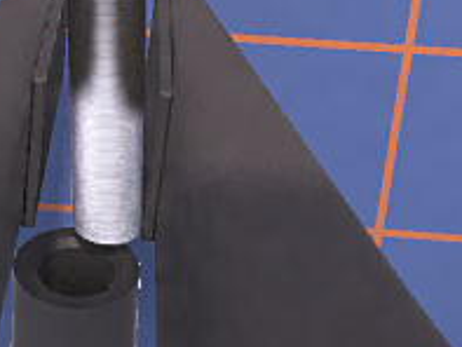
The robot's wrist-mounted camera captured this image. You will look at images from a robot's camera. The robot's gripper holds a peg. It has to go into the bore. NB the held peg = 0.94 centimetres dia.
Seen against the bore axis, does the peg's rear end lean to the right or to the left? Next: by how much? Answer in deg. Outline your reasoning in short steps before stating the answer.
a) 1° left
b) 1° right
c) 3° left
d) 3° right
Tip at (109, 230)
30 mm back along its center line: (107, 15)
If it were straight, that would be at (121, 14)
The difference has a component of 14.6 px to the left
At about 8.51 px/mm, that's 14.6 / 8.51 = 1.7 mm
Its rear end leans asin(1.7 / 30) = 3° that way, so its tip points to the right
So: c
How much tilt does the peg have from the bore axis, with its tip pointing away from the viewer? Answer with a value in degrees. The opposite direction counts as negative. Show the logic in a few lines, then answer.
Tip at (109, 230)
30 mm back along its center line: (107, 15)
If it were straight, that would be at (121, 14)
The difference has a component of 0.6 px toward the viewer
At about 3.43 px/mm, that's 0.6 / 3.43 = 0.2 mm
Its rear end leans asin(0.2 / 30) = 0° that way
So: 0
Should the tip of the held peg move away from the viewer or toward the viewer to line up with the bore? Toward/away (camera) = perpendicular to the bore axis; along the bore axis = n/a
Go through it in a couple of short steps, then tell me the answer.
Tip at (109, 230), bore at (76, 265)
Gap along the axis ≈ 4.3 mm
Pushed straight in, it lands at (107, 258)
Its miss has a component of 9.2 px away from the viewer
Scale that way ≈ 5.0 px/mm
Offset = 9.2 / 5.0 = 1.8 mm
So: Toward
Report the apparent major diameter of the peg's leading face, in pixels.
51 px
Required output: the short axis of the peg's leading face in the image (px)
31 px
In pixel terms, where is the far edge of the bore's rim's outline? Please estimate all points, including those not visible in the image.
(78, 241)
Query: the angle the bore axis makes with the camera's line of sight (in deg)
52°
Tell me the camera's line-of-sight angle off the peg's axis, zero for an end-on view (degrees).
54°
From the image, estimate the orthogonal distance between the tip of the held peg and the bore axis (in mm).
4.4 mm
